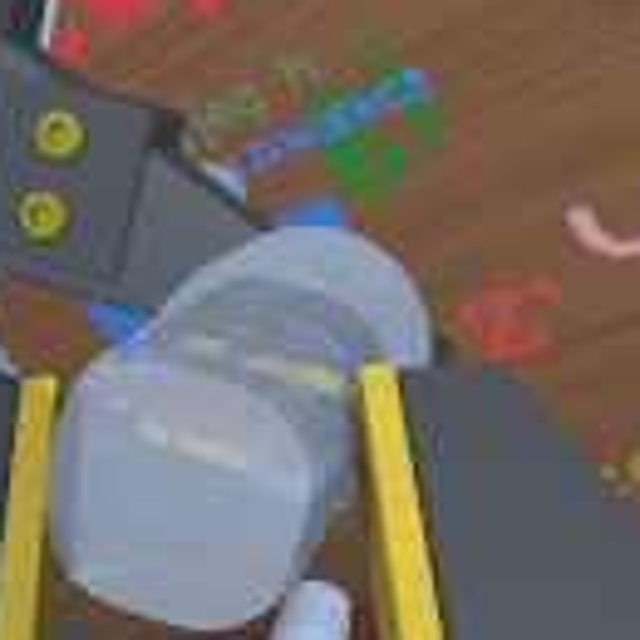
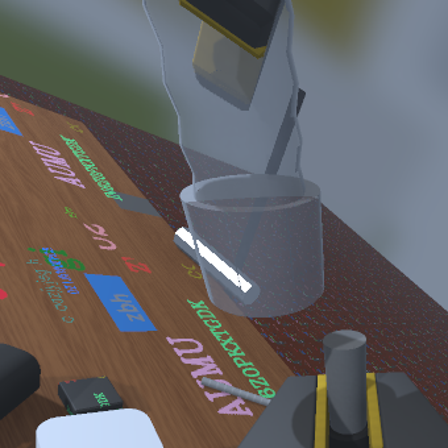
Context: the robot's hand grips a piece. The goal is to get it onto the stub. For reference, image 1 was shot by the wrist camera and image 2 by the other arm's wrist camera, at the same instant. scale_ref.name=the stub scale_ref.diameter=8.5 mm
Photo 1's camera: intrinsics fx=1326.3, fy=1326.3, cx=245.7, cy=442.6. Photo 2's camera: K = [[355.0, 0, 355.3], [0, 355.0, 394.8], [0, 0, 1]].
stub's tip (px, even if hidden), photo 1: (293, 457)
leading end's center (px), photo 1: (311, 345)
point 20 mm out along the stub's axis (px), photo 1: (282, 529)
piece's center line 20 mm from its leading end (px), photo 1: (258, 403)
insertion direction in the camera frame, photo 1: [0.08, -0.27, 0.96]
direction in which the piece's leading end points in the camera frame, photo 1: [0.22, -0.26, 0.94]
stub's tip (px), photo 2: (344, 339)
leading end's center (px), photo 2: (268, 288)
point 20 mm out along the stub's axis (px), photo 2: (339, 227)
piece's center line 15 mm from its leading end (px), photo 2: (252, 191)
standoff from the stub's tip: 11 mm
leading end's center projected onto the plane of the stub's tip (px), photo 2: (277, 345)
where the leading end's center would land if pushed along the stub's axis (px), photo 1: (314, 321)
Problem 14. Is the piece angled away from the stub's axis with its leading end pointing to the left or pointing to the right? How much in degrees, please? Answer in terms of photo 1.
8° right
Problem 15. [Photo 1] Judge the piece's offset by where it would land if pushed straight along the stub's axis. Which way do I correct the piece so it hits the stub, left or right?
left
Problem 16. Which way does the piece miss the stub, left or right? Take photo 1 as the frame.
right
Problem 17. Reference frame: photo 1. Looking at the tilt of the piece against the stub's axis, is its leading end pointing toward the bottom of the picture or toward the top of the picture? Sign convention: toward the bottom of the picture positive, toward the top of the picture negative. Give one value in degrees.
0
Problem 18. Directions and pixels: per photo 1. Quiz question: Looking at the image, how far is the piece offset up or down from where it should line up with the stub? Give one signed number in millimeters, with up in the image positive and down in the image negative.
+13 mm
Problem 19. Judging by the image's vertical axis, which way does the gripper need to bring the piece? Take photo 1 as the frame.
Down
